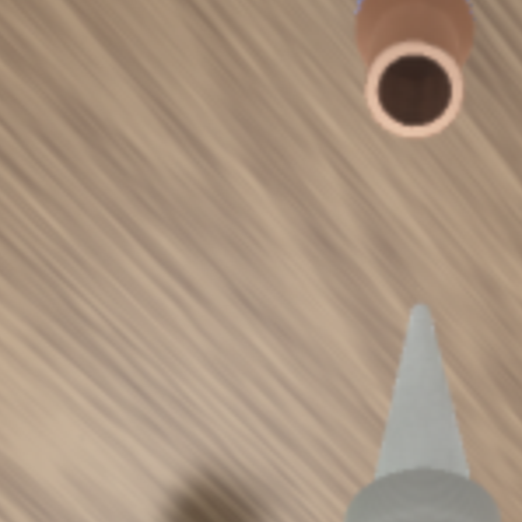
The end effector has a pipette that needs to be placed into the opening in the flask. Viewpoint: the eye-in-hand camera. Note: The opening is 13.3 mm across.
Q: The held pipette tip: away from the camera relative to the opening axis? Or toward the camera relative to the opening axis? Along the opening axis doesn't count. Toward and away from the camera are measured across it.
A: away
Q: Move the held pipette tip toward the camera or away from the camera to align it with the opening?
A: toward
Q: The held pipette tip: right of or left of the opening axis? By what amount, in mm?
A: right, 0.7 mm
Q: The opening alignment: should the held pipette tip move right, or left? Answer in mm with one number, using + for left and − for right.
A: 0.7
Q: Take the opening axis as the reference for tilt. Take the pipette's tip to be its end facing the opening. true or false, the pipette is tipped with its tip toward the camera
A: true
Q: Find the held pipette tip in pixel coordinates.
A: (420, 311)
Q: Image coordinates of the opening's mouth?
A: (414, 90)
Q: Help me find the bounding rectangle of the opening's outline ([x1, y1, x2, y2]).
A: [377, 54, 451, 126]
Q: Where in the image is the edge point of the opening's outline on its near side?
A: (414, 53)
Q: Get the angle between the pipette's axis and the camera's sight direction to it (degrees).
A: 36.2°
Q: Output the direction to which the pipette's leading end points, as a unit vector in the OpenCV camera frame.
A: [-0.01, -0.55, 0.84]
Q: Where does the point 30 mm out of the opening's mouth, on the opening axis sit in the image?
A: (414, 143)
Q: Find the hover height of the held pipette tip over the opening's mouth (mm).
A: 74.2 mm
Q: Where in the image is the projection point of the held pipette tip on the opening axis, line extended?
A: (414, 261)
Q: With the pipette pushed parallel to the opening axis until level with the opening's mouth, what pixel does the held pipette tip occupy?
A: (418, 126)
